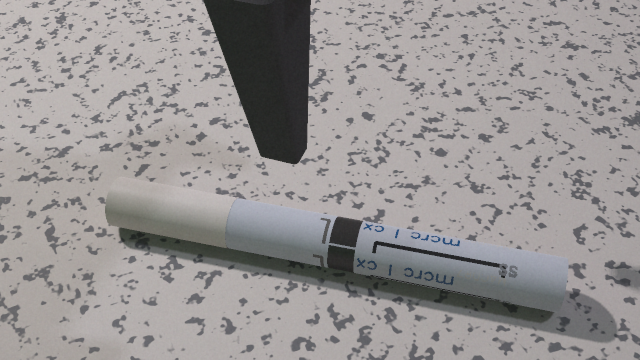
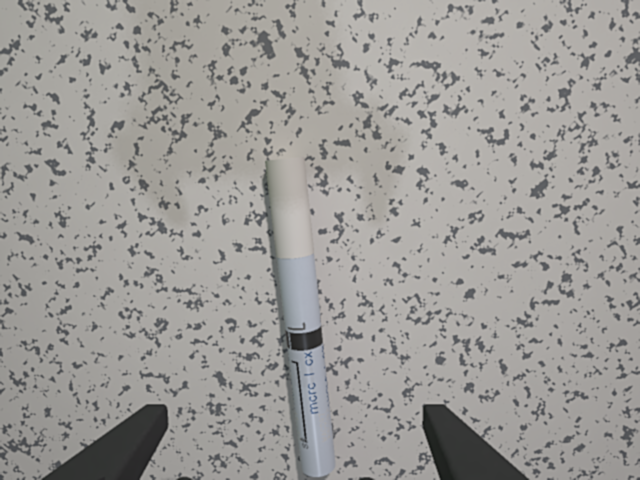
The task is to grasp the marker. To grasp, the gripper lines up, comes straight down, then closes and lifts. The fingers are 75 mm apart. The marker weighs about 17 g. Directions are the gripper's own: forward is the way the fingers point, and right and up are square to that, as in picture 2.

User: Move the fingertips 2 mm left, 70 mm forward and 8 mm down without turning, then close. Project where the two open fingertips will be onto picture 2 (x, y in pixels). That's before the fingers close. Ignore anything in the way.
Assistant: (216, 346) and (385, 345)

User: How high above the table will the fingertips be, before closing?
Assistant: 5 mm

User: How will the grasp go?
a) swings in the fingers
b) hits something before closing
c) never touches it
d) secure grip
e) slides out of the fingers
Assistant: d
